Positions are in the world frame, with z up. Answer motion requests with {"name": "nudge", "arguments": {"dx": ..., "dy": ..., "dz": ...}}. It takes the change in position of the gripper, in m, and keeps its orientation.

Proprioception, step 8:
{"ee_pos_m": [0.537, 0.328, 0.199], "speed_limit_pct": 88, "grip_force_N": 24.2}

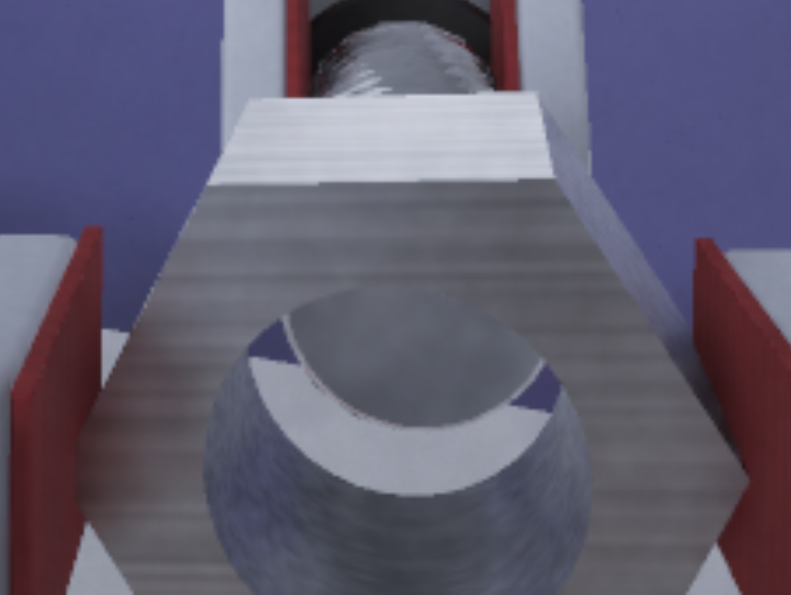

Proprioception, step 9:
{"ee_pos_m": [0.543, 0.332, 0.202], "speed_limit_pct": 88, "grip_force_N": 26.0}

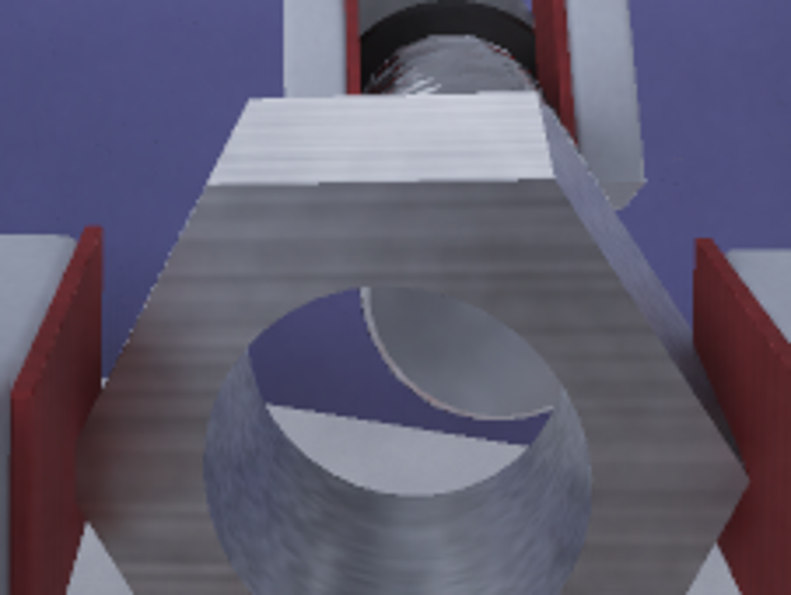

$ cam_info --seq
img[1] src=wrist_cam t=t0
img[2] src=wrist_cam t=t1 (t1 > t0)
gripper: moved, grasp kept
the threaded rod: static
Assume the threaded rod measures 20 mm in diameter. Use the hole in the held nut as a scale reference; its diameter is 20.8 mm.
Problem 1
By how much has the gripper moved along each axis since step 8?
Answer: [0.006, 0.004, 0.003]
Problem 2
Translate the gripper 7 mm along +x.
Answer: {"name": "nudge", "arguments": {"dx": 0.007, "dy": 0.000, "dz": 0.000}}
